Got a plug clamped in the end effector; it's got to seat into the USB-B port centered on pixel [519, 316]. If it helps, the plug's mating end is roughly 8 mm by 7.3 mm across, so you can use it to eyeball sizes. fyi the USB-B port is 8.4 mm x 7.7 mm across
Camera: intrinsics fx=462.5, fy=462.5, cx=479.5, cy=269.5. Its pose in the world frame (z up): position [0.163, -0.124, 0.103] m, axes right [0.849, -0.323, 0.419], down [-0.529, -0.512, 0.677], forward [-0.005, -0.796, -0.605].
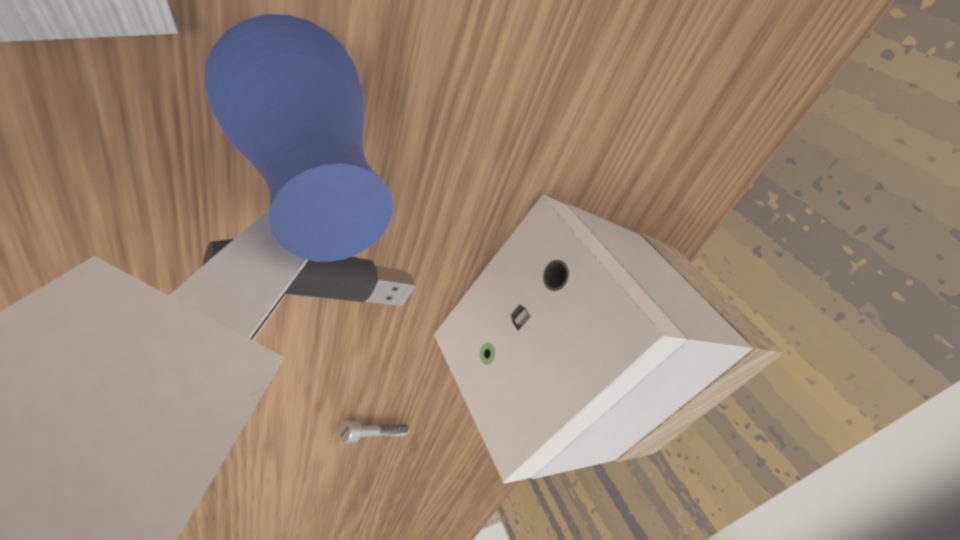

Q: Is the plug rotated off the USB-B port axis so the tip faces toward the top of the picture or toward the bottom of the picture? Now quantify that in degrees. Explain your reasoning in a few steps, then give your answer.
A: Tip at [405, 286]
30 mm back along its center line: [299, 271]
If it were straight, that would be at [300, 269]
The difference has a component of 2.0 px toward the bottom of the picture
At about 4.22 px/mm, that's 2.0 / 4.22 = 0.5 mm
Its rear end leans asin(0.5 / 30) = 1° that way, so its tip points toward the top of the picture
=> 1 deg up
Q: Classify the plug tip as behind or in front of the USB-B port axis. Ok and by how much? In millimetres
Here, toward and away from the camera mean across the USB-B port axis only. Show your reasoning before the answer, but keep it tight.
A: Tip at [405, 286], USB-B port at [519, 316]
Gap along the axis ≈ 58.9 mm
Pushed straight in, it lands at [538, 308]
Its miss has a component of 17.5 px toward the viewer
Scale that way ≈ 2.05 px/mm
Offset = 17.5 / 2.05 = 8.5 mm
=> 8.5 mm in front
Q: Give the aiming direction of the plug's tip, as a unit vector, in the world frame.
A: [0.54, -0.84, 0.00]
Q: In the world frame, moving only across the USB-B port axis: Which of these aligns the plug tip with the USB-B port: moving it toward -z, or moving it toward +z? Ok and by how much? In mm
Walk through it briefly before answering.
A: Move toward the bottom of the picture ≈ 4.1 mm, along [-0.65, -0.40, 0.65]
Move away from the viewer ≈ 8.6 mm, along [-0.55, -0.34, -0.76]
z: 4.1 × 0.65 + 8.6 × -0.76 = -3.9 mm
=> 3.9 mm -z
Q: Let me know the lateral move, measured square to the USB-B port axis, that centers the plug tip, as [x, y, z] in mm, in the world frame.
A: [-7.4, -4.5, -3.8]
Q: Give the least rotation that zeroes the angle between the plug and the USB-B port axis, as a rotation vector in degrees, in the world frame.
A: [0, 0, -1]
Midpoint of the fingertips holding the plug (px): [280, 254]
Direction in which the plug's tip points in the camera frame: [0.73, 0.14, 0.67]
